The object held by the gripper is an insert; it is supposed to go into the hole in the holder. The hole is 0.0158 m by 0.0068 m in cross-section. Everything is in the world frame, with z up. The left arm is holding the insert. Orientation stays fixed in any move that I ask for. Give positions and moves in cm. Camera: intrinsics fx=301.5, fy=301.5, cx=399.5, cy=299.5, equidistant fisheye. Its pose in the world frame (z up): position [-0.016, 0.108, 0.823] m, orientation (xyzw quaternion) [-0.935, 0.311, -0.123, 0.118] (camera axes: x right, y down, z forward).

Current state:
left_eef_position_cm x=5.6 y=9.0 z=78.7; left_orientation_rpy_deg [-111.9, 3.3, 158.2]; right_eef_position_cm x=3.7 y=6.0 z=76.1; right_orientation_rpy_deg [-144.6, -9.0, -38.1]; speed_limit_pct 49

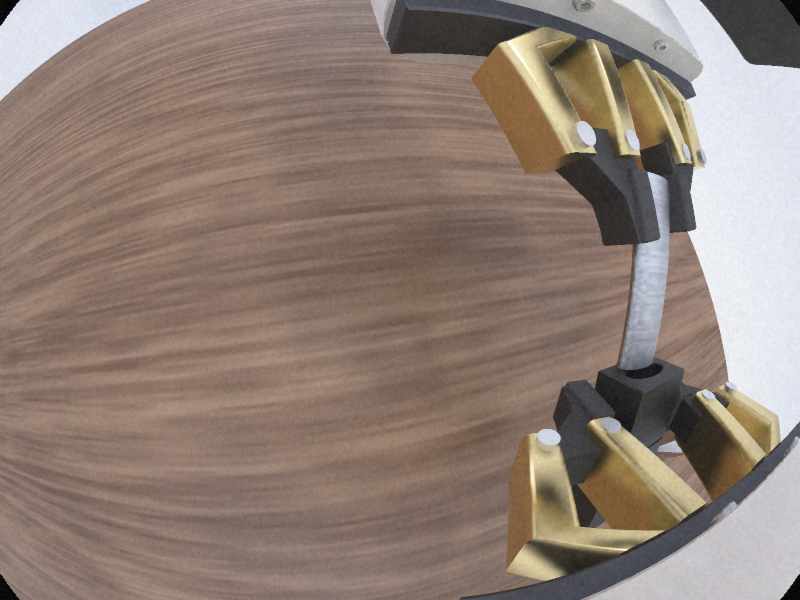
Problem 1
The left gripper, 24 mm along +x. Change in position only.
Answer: x=2.4 y=0.0 z=0.0
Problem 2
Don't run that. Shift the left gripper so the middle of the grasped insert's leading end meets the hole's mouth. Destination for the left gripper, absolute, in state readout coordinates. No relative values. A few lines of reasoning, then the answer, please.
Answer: Now at x=5.6 y=9.0 z=78.7
Move by x=-0.1 y=-0.2 z=0.3
x: 5.6 - 0.1 = 5.5
y: 9.0 - 0.2 = 8.8
z: 78.7 + 0.3 = 79.0
Answer: x=5.5 y=8.8 z=79.0
